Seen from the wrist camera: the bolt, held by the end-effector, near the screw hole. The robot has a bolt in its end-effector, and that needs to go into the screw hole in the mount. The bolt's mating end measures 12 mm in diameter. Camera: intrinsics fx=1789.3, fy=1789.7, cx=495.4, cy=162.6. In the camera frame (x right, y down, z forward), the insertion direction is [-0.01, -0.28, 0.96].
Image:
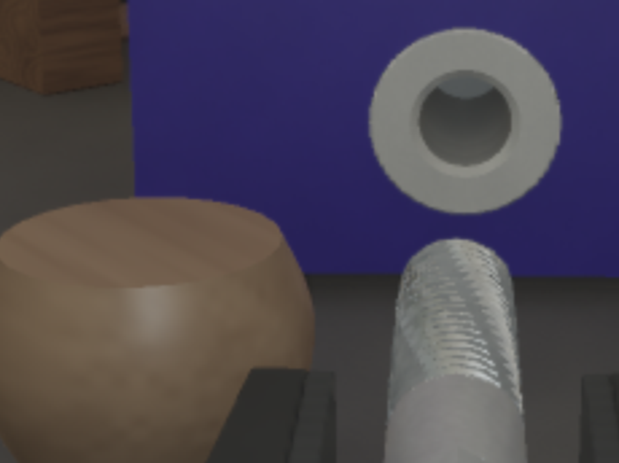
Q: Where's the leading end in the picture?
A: (455, 290)
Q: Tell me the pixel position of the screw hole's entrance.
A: (465, 124)
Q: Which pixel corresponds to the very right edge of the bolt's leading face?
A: (511, 290)
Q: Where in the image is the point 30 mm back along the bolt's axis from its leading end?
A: (455, 411)
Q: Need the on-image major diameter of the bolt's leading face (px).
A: 112 px
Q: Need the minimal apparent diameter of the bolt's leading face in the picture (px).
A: 104 px
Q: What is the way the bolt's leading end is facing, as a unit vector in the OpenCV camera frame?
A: [-0.02, -0.28, 0.96]
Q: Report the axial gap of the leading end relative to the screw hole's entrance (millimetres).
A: 75 mm
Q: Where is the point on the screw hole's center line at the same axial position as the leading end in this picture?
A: (463, 313)
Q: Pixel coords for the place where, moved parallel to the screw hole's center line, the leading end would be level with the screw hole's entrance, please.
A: (459, 107)
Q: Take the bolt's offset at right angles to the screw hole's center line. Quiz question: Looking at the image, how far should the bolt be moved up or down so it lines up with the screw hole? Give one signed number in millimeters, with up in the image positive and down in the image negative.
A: -3 mm
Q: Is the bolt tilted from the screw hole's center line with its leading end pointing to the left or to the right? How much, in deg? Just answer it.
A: 0°
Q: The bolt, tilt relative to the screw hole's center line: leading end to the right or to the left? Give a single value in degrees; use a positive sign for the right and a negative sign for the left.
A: 0
